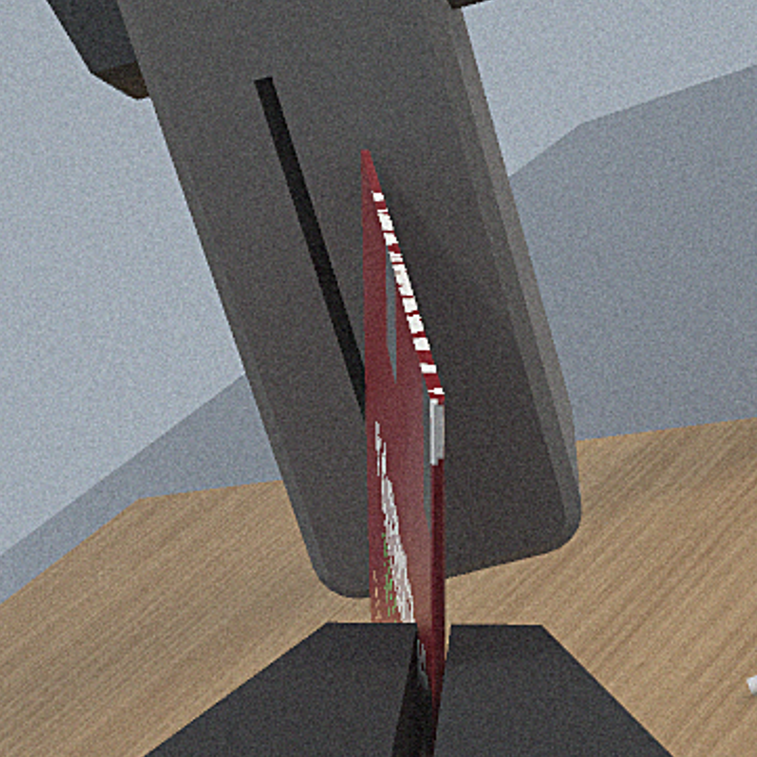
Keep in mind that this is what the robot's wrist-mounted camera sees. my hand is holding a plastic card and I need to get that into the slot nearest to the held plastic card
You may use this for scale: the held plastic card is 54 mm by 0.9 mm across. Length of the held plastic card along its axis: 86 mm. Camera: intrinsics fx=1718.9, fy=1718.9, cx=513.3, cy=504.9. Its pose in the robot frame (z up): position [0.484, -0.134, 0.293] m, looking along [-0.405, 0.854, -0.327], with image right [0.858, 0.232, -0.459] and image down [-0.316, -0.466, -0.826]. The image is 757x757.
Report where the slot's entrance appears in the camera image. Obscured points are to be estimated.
[340, 321]
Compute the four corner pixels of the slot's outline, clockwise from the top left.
[254, 84], [272, 79], [418, 536], [402, 540]
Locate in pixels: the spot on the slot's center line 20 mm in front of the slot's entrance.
[321, 374]
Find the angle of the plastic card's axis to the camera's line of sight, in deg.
18 degrees
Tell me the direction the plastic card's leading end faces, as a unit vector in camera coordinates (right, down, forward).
[-0.13, -0.37, 0.92]
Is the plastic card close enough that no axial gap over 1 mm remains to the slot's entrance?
Yes
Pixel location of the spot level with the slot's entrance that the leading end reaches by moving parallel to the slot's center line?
[369, 388]
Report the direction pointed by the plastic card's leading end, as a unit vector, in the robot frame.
[-0.37, 0.93, 0.06]
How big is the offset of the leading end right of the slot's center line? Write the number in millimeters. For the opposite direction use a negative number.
5.3
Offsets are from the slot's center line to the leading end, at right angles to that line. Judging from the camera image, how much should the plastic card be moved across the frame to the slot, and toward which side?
5.3 mm toward the left
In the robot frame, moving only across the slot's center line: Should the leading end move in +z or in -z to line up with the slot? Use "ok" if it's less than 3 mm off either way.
+z
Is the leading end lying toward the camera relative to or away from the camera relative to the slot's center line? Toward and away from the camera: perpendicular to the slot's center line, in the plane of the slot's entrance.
Away
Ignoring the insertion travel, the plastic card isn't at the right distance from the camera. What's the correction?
Bring it closer to the camera.
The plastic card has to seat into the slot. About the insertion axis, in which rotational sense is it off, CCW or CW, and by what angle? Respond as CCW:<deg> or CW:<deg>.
CW:16
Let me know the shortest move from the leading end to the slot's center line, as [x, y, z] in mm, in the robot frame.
[0.9, 0.3, 8.4]
